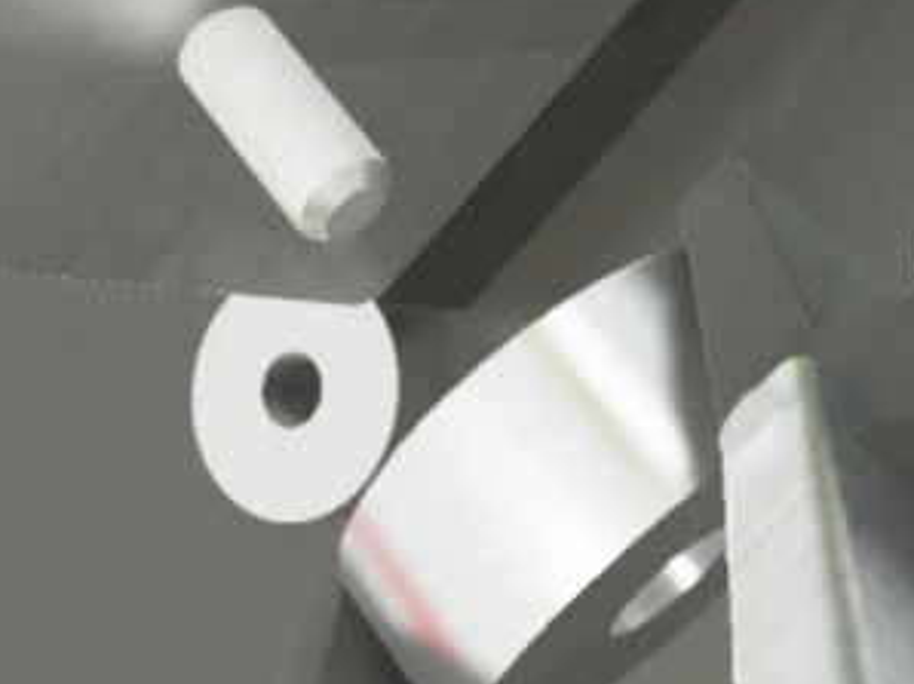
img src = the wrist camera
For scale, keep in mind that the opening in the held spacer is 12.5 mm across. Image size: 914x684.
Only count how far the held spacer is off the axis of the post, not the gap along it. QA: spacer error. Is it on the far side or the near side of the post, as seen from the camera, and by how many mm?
Near side, 11 mm
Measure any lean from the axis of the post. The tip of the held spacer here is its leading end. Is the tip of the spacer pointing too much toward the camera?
Yes
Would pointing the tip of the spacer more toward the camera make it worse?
Yes
